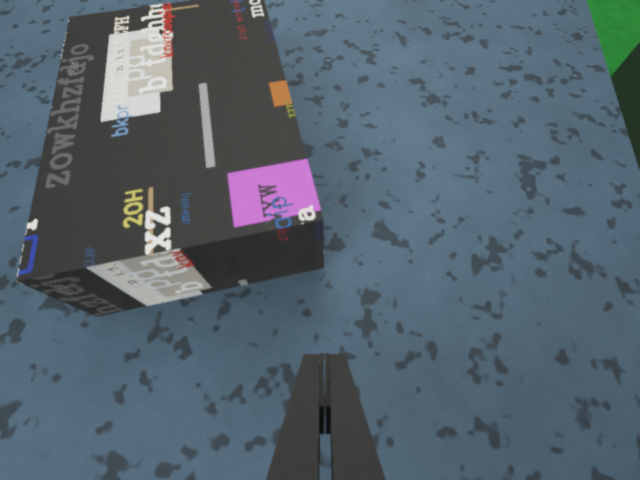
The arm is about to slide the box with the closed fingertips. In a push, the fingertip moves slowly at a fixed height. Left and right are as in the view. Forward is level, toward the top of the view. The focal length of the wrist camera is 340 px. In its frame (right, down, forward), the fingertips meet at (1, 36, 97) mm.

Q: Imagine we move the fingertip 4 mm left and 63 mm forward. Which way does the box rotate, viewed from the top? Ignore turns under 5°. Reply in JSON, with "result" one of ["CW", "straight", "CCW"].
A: {"result": "CCW"}

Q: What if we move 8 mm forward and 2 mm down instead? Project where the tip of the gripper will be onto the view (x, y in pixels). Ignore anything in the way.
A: (324, 339)
